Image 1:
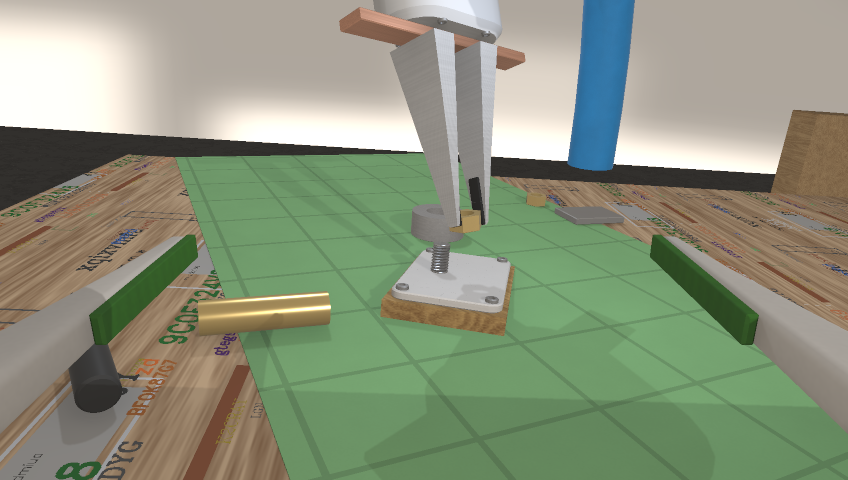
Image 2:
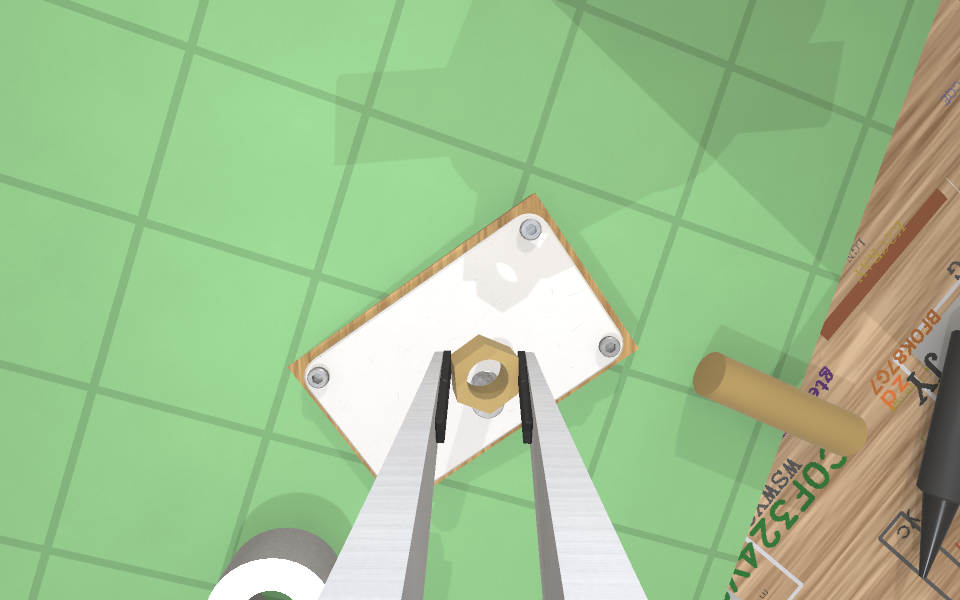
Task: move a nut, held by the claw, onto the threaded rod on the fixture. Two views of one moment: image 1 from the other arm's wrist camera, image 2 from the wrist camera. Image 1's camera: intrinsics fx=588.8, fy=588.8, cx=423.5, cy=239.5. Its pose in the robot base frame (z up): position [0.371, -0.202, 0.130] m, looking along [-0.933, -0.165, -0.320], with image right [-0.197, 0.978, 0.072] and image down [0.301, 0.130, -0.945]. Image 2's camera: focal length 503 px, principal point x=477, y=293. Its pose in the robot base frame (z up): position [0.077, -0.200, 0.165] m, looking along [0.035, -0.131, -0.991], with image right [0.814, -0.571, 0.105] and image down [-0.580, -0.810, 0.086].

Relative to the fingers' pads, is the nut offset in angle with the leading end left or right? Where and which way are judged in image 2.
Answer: left
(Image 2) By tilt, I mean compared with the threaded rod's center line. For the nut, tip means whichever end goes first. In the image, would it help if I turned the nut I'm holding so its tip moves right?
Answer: Yes
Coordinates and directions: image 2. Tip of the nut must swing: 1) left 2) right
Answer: 2
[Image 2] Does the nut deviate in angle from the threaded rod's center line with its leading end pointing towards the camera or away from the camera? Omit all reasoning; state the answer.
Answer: towards
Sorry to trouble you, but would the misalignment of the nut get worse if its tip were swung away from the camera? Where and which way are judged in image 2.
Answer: No
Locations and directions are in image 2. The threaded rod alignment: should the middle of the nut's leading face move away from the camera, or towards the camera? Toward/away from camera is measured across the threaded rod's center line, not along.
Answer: away
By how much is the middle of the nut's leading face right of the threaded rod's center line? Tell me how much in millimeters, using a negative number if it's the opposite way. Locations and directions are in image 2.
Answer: -0.7
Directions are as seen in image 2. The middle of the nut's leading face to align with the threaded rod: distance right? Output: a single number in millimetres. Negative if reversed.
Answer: 0.7
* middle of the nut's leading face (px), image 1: x=465, y=228
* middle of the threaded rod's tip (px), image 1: x=441, y=243
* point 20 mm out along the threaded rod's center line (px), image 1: x=445, y=208
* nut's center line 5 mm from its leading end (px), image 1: x=464, y=219
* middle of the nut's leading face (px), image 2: x=481, y=367
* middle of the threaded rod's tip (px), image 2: x=488, y=402
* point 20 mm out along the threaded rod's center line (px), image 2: x=491, y=431
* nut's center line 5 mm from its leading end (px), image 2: x=485, y=374
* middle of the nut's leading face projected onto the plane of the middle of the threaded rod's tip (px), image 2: x=479, y=356
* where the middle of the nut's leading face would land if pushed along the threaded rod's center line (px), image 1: x=463, y=249
